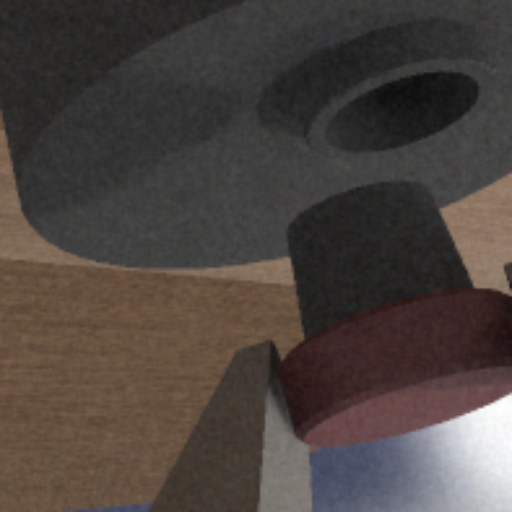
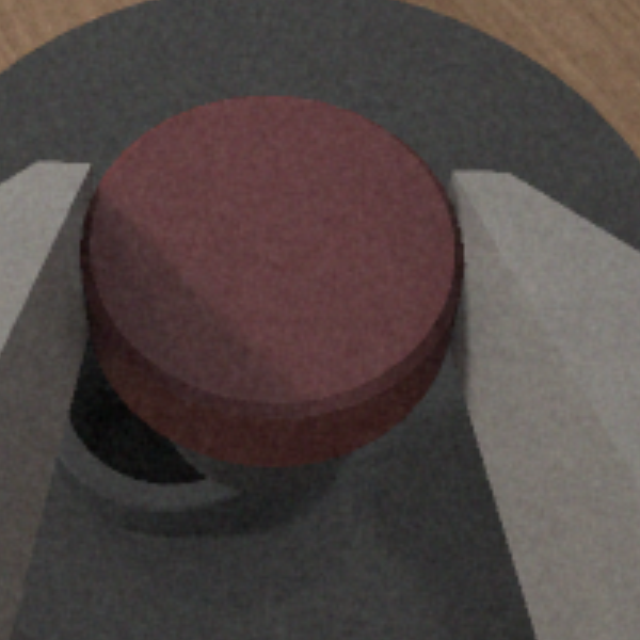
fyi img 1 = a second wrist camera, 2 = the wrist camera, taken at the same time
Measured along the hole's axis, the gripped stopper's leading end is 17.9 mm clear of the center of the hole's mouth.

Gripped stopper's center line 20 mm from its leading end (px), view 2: (269, 297)
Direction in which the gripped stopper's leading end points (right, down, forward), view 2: [0.01, 0.63, 0.78]
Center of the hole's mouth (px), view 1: (402, 114)
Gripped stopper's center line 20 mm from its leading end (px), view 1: (397, 340)

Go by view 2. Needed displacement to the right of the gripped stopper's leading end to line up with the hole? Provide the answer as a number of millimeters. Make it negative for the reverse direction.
-10.5

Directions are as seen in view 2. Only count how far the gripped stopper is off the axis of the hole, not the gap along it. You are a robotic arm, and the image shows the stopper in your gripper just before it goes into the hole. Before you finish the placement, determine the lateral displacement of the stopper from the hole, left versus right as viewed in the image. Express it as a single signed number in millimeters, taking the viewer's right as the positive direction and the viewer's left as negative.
+10.5 mm
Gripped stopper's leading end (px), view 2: (264, 395)
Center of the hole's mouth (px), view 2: (171, 384)
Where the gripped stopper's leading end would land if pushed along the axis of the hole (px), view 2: (260, 468)
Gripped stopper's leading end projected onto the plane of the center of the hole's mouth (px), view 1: (326, 110)

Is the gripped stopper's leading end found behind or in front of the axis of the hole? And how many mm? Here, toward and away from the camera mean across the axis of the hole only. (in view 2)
11.0 mm in front

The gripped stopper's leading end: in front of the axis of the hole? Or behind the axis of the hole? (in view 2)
In front
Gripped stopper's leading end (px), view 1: (358, 215)
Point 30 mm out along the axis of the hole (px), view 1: (459, 285)
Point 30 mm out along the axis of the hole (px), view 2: (164, 247)

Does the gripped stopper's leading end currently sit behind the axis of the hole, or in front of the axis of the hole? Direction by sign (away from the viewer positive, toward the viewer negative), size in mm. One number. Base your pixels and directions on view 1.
-10.3

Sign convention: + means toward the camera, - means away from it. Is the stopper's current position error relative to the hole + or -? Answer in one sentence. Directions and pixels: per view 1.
The error is +.
